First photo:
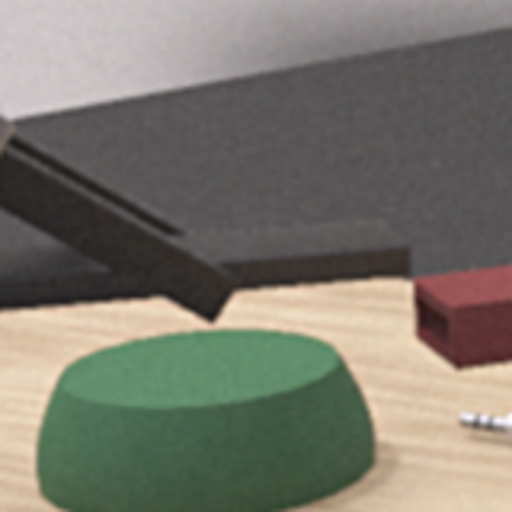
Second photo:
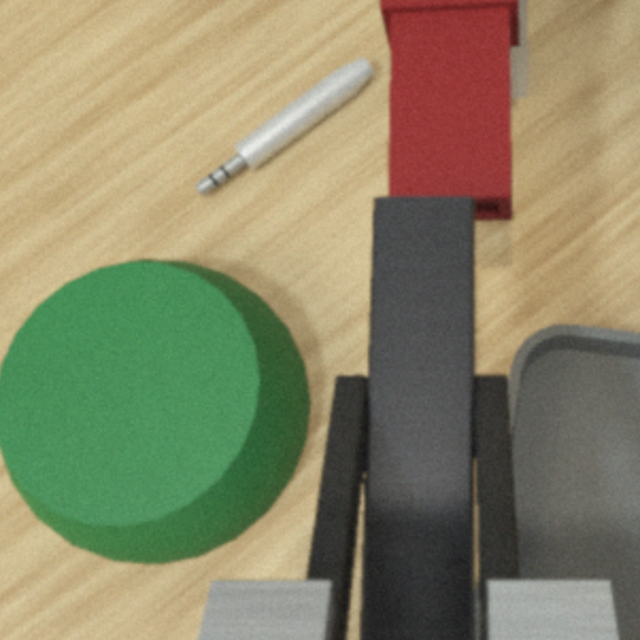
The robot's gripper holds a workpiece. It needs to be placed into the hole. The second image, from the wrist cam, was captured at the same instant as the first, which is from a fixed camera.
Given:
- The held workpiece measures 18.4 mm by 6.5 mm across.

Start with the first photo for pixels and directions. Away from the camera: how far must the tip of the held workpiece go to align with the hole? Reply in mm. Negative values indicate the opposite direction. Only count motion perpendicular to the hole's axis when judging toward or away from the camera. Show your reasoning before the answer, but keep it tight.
The first photo: tip at (395, 248), hole at (432, 324)
The second photo: tip at (424, 204), hole at (451, 210)
Let g be the gap along the axis, d the offset away from the first photo's camera, and s the offset downward in the first photo
s ≈ -14.7 mm
In the first photo it looks 4.8 mm out along the axis: 0.96 g + 0.29 d + 0.01 s = 4.8
In the second photo it looks -5.0 mm across the axis (right is positive): -0.94 d + 0.33 s = -5.0
Solving: g = 5.1 mm, d = 0.2 mm
Answer: -0.2

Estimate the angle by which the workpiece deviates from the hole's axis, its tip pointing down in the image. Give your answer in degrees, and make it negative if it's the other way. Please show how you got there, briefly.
Tip at (395, 248)
50 mm back along its center line: (123, 270)
If it were straight, that would be at (124, 282)
The difference has a component of 12.2 px up in the image
At about 5.69 px/mm, that's 12.2 / 5.69 = 2.1 mm
Its back end leans asin(2.1 / 50) = 2° that way, so its tip points down in the image
Answer: 2

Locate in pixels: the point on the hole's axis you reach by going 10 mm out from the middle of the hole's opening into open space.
(380, 331)

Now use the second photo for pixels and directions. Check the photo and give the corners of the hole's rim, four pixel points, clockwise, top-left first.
(402, 205), (498, 201), (499, 216), (406, 219)

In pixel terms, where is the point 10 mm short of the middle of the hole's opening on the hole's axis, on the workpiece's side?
(451, 258)

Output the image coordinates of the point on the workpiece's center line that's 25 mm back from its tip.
(422, 333)

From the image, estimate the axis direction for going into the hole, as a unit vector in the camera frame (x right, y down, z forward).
[0.01, -0.97, 0.25]

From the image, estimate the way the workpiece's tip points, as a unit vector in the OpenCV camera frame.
[0.01, -0.96, 0.29]

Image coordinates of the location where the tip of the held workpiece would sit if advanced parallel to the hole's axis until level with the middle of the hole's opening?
(424, 179)

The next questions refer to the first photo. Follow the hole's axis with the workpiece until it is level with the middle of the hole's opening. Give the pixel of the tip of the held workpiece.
(421, 244)
